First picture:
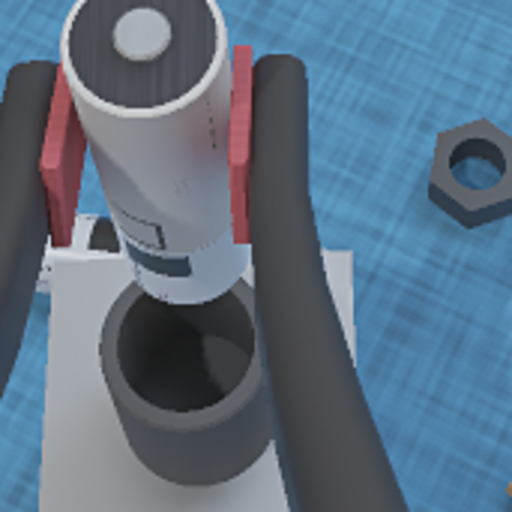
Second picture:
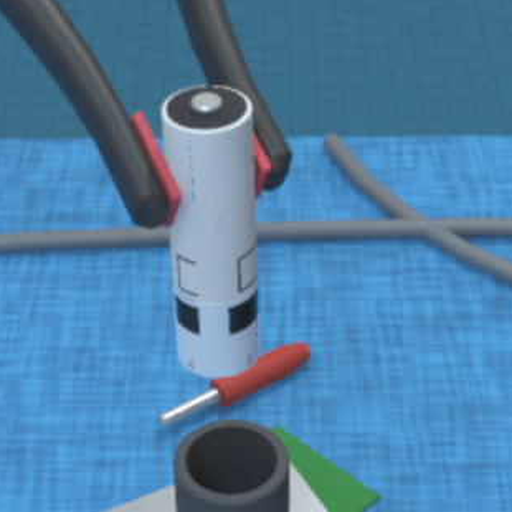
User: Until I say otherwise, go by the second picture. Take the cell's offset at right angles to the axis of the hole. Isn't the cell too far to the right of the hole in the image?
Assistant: No
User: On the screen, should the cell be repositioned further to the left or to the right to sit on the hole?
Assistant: It should be repositioned further to the right.
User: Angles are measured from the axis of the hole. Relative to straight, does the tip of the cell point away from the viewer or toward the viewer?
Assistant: toward
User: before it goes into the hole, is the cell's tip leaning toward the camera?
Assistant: yes
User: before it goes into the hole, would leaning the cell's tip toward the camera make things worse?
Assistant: yes
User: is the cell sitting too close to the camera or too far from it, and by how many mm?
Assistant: too close to the camera, 2.4 mm
